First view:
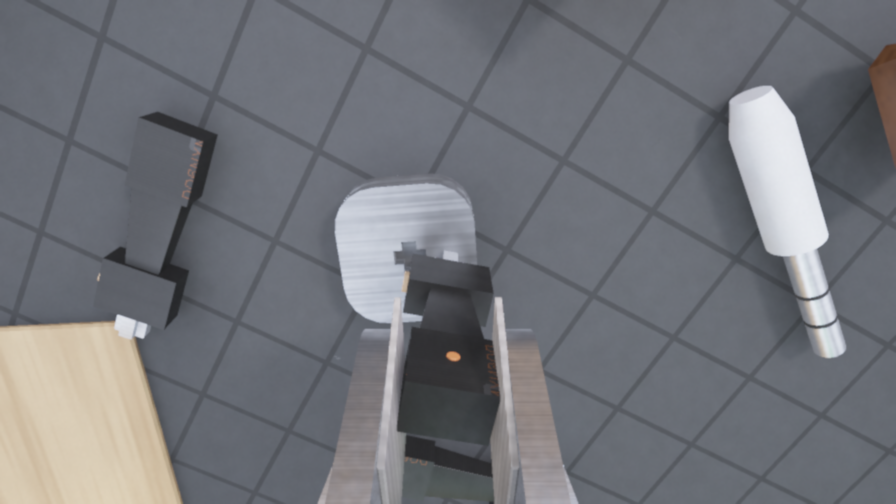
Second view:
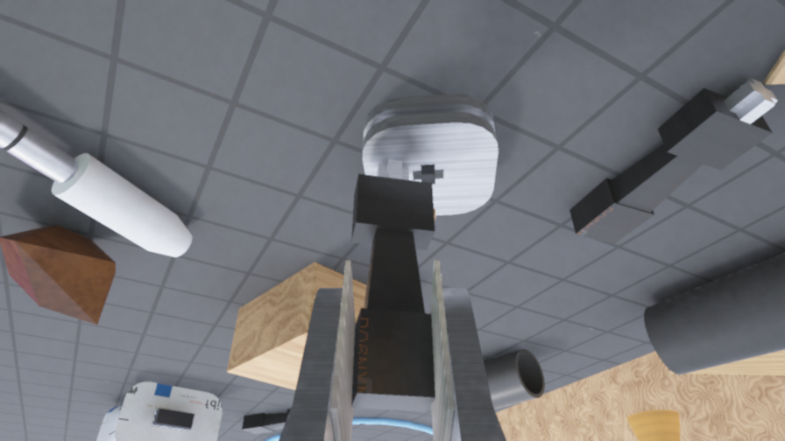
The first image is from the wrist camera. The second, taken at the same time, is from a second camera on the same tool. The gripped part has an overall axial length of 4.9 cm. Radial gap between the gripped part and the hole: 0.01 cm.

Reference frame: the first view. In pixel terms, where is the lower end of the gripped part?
[447, 265]
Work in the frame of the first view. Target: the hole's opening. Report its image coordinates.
[410, 256]
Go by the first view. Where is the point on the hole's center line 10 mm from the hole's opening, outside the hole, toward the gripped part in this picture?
[406, 276]
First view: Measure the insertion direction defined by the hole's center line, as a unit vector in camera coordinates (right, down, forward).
[0.00, -0.37, 0.93]
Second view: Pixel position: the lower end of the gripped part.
[392, 169]
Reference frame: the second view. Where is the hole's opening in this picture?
[428, 174]
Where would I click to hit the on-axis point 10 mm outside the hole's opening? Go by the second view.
[430, 211]
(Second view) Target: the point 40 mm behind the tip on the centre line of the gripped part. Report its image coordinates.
[392, 347]
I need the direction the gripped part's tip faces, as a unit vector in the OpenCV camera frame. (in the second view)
[0.00, -0.81, 0.58]
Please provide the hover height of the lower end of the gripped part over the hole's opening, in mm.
0.2 mm
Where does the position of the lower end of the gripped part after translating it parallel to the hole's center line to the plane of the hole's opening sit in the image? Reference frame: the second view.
[392, 169]
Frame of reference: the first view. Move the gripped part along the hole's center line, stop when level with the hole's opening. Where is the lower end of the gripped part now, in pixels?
[447, 265]
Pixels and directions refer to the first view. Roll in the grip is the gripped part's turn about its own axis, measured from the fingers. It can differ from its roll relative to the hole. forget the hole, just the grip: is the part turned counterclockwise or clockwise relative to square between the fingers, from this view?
clockwise
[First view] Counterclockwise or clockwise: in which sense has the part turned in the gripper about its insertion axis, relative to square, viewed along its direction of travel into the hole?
Clockwise
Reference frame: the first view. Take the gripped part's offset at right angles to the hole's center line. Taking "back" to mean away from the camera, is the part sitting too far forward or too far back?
too far back
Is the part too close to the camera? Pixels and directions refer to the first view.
No.
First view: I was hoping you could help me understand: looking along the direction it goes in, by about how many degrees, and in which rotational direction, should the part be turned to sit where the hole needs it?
16° counterclockwise
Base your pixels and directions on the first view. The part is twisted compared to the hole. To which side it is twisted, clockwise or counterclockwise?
Clockwise
